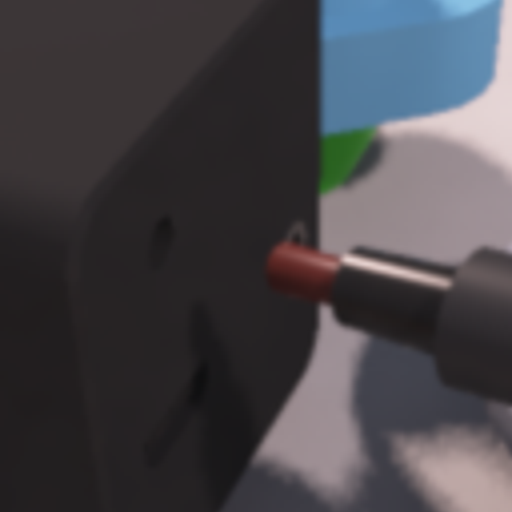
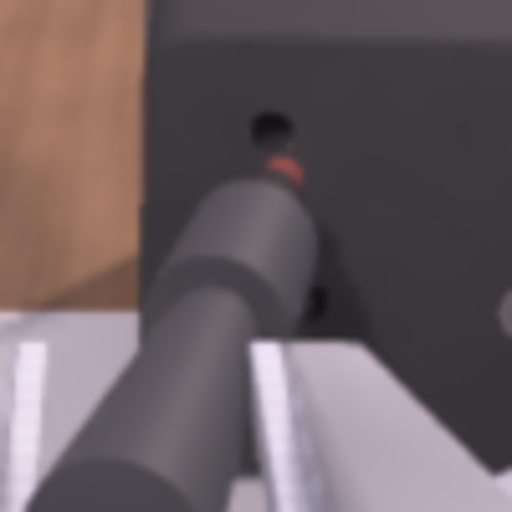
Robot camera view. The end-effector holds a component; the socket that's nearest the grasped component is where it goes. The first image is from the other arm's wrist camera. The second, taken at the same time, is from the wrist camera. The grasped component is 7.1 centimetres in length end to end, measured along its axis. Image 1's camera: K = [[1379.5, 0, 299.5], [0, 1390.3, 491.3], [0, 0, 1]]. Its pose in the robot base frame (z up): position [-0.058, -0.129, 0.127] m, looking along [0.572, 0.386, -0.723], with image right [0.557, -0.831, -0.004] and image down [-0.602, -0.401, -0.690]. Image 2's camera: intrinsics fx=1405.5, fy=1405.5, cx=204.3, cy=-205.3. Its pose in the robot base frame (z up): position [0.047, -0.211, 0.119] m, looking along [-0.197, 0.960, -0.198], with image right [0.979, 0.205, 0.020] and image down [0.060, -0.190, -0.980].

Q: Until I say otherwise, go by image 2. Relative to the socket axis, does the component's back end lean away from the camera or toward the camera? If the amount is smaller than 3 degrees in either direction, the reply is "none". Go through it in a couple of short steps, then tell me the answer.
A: Tip at (282, 177)
50 mm back along its center line: (187, 392)
If it were straight, that would be at (310, 490)
The difference has a component of 95.0 px toward the camera
At about 12.0 px/mm, that's 95.0 / 12.0 = 7.9 mm
Its back end leans asin(7.9 / 50) = 9° that way, so its tip points away from the camera
=> Toward
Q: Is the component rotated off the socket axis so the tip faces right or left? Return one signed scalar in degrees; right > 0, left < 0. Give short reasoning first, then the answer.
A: Tip at (282, 177)
50 mm back along its center line: (187, 392)
If it were straight, that would be at (310, 490)
The difference has a component of 114.6 px left
At about 13.47 px/mm, that's 114.6 / 13.47 = 8.5 mm
Its back end leans asin(8.5 / 50) = 10° that way, so its tip points right
=> 10
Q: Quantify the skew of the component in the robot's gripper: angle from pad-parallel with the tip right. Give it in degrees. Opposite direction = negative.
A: 15
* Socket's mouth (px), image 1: (162, 244)
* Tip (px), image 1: (279, 266)
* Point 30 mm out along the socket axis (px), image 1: (462, 321)
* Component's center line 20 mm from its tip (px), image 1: (469, 318)
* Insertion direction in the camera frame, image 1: [-0.92, -0.28, 0.27]
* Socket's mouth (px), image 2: (271, 132)
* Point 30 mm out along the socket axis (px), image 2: (282, 267)
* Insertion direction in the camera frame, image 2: [0.01, -0.20, 0.98]
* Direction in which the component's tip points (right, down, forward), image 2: [0.20, -0.05, 0.98]
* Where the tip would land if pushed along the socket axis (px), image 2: (278, 130)
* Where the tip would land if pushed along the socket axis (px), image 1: (165, 237)
